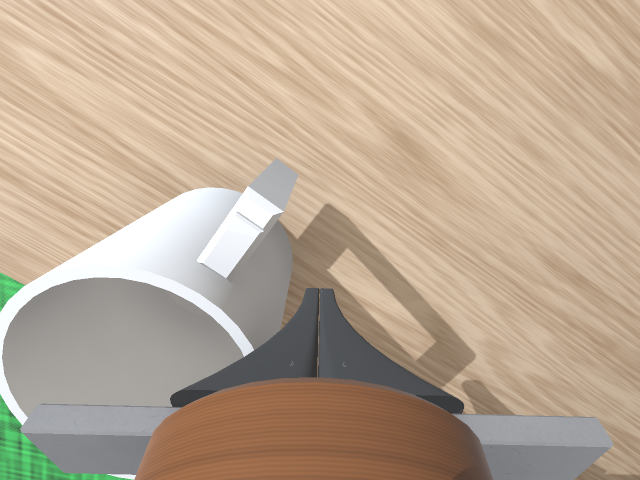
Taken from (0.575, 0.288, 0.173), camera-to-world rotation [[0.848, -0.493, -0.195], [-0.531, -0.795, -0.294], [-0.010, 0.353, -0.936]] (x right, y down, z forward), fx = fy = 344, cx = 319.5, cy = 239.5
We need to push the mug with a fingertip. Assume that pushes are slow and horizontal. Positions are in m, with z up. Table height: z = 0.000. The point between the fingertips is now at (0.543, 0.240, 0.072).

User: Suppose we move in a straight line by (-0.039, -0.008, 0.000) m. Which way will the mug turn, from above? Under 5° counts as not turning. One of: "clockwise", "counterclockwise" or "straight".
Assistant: clockwise

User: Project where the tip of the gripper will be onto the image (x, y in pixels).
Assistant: (240, 361)

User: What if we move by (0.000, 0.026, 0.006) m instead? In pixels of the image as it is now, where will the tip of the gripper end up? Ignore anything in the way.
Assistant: (272, 237)

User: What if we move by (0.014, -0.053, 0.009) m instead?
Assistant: (434, 401)

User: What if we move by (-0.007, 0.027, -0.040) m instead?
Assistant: (273, 205)

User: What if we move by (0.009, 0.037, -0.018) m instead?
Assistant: (286, 176)
